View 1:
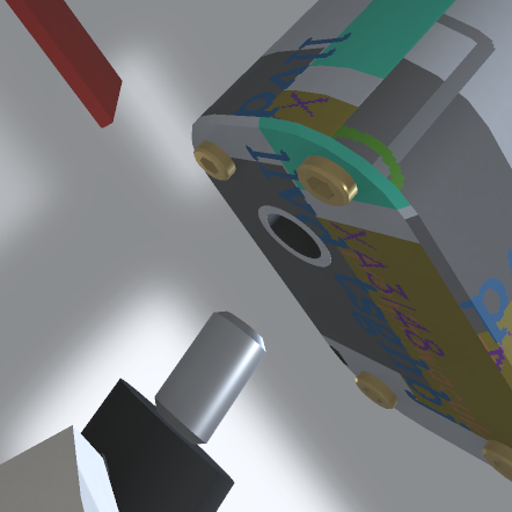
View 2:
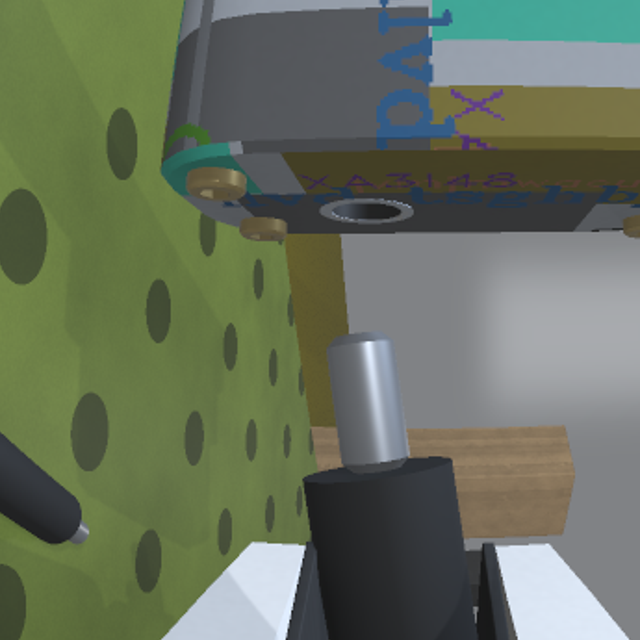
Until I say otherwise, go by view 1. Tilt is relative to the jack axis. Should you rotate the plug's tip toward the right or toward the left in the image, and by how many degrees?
Toward the right, 5.7°

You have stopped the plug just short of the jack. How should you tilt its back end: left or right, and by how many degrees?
Left, 5.7°

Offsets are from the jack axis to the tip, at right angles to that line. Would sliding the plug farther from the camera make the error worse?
No

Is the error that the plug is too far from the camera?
No

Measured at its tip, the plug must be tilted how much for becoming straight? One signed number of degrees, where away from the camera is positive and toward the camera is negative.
+5.6°

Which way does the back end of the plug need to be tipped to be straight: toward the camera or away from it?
The back end needs to be tipped toward the camera.

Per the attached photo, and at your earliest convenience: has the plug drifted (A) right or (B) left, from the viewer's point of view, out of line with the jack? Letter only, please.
A

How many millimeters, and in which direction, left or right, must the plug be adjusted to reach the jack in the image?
1.9 mm, left

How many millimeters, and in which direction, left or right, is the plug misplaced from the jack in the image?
1.9 mm, right
